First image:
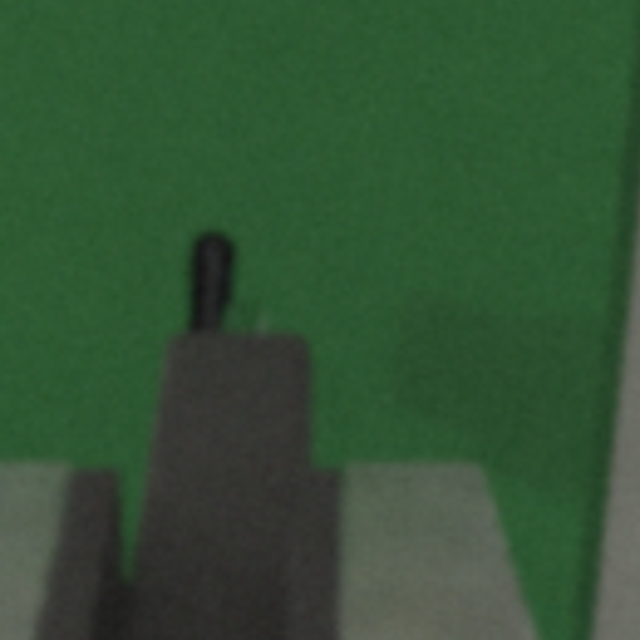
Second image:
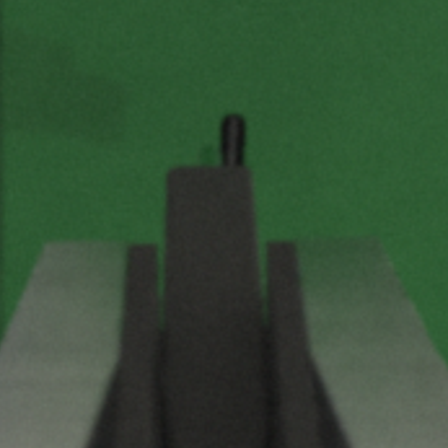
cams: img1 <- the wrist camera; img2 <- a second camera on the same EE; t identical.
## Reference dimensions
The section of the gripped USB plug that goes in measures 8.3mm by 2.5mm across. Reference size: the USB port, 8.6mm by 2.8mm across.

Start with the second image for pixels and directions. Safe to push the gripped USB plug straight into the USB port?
No. Swing the gripped USB plug's tail end 2° left and 6° farther from the camera, pivoting on its tip. Turn it 4° clockwise, as seen from its tail end. Move the gripped USB plug 2.3 mm right and 1.0 mm farther from the camera. Then guide it straight in.
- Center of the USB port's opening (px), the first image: (211, 296)
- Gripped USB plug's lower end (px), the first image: (246, 359)
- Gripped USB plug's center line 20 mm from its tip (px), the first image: (229, 527)
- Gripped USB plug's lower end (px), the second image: (209, 181)
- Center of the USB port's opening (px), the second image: (232, 147)
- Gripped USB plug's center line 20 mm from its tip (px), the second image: (212, 286)
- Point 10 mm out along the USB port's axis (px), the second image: (230, 201)
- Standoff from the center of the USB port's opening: 8.1 mm
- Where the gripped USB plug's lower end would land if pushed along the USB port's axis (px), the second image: (211, 138)
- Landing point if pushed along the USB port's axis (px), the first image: (246, 312)
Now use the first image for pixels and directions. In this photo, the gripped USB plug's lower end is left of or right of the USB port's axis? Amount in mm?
2.2 mm right
